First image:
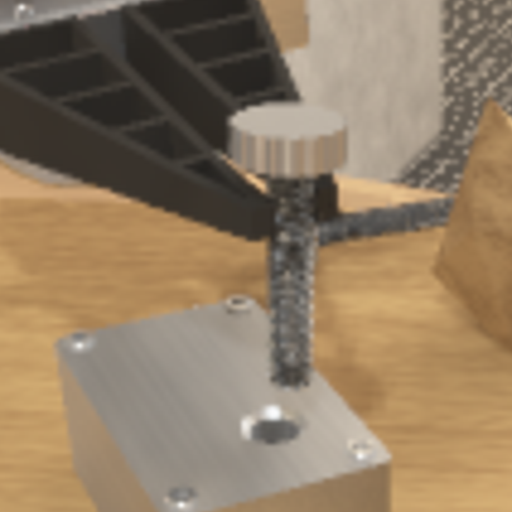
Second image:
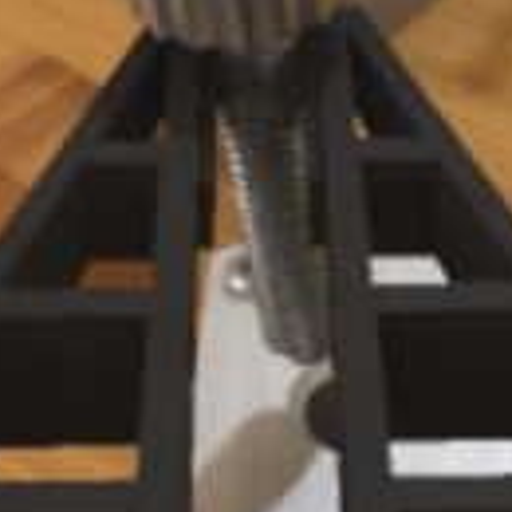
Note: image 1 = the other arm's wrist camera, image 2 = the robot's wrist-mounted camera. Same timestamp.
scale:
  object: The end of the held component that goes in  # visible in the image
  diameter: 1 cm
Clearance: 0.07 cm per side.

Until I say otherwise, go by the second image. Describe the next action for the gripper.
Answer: Swing the held component's rear end 4° right and 3° away from the camera, pivoting on its bottom. Move the held component 5 mm right and 1 mm towards the camera. Then guide it straight in.
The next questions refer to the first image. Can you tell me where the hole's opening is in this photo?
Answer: (273, 425)
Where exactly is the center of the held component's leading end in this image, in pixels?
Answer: (290, 381)
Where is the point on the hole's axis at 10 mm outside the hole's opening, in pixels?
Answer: (271, 387)
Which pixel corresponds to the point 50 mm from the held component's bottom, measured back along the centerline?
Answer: (289, 163)
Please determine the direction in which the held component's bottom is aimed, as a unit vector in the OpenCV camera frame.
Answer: [-0.05, 0.86, 0.51]
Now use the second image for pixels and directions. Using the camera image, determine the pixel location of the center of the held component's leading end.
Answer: (307, 334)
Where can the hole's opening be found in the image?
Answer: (352, 401)
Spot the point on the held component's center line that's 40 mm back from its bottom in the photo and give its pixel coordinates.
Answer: (259, 57)
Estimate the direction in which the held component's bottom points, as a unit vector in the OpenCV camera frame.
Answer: [0.14, 0.85, 0.52]
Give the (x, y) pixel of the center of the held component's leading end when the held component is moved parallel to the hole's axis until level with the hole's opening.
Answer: (312, 399)
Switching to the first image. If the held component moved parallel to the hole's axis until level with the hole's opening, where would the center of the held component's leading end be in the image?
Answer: (293, 420)
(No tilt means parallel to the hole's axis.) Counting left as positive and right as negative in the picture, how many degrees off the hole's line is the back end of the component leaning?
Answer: -3°
